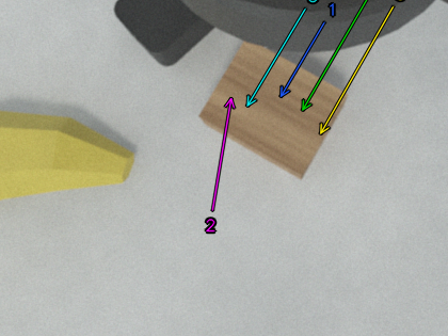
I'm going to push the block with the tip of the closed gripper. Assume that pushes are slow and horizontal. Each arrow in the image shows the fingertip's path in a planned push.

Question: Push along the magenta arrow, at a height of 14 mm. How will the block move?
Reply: It slides, and turns clockwise by about 45° (seen from above).
